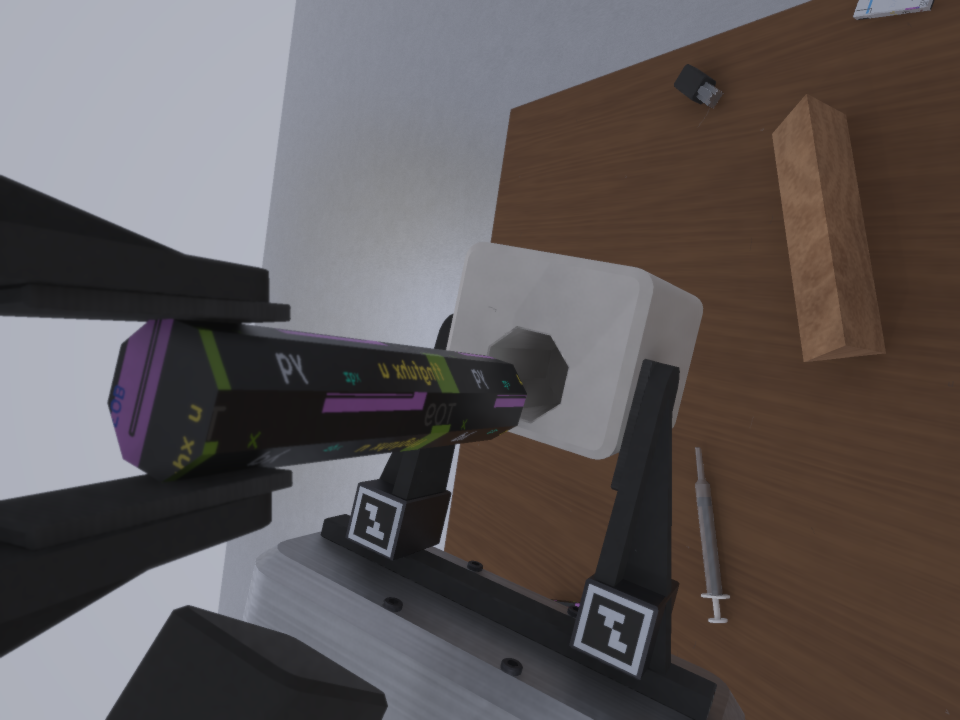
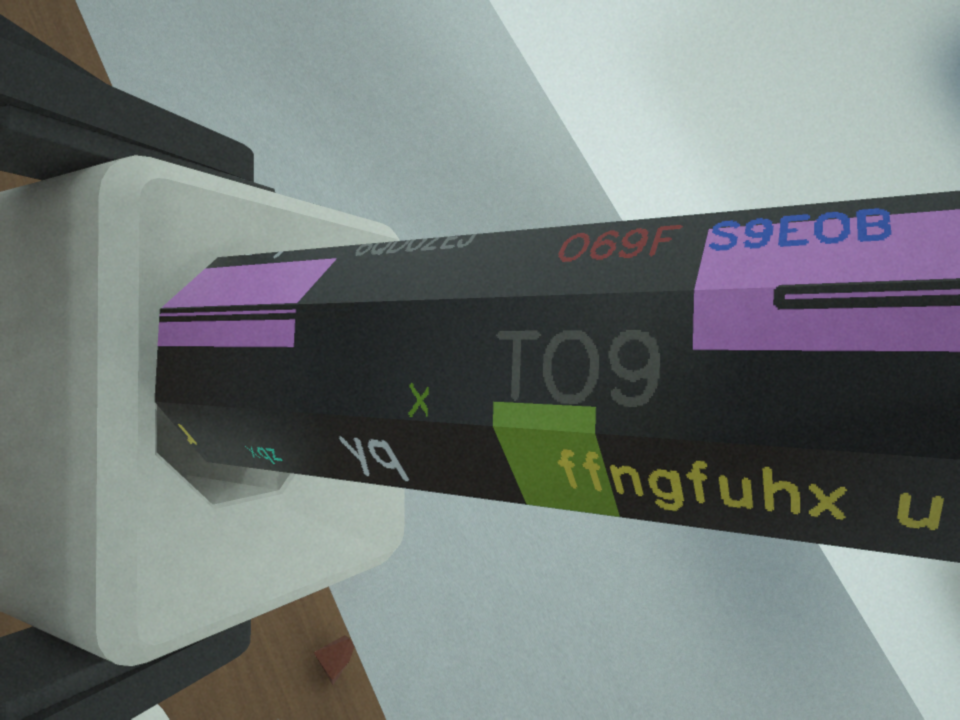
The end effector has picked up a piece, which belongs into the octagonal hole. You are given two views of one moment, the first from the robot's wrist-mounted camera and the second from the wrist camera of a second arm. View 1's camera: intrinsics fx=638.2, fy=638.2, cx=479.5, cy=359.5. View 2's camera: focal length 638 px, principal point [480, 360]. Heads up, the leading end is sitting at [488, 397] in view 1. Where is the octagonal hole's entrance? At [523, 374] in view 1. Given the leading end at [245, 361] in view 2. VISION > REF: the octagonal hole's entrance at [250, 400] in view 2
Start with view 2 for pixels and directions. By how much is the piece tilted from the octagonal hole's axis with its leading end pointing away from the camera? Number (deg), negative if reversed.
-3
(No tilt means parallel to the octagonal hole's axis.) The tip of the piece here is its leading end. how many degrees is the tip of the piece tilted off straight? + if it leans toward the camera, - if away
+3°
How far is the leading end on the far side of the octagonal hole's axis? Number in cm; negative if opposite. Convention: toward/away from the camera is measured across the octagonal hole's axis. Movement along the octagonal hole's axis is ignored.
-0.7
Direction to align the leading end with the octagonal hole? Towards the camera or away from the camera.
away
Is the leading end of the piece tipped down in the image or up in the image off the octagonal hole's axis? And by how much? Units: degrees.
0°
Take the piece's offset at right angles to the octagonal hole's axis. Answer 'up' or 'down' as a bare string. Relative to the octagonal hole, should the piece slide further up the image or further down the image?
down
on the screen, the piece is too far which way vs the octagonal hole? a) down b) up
b
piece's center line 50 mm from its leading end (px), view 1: [353, 396]
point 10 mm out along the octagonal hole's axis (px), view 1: [505, 375]
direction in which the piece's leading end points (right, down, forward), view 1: [0.46, 0.05, 0.88]
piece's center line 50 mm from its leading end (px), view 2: [849, 374]
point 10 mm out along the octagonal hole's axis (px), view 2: [316, 404]
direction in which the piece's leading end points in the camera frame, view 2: [-0.88, -0.01, 0.47]
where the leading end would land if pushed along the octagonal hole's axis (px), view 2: [197, 360]
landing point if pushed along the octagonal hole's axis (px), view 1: [502, 395]
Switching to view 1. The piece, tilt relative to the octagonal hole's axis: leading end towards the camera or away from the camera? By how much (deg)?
away, 1°
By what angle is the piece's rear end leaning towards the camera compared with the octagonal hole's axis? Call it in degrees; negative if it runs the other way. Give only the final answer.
1
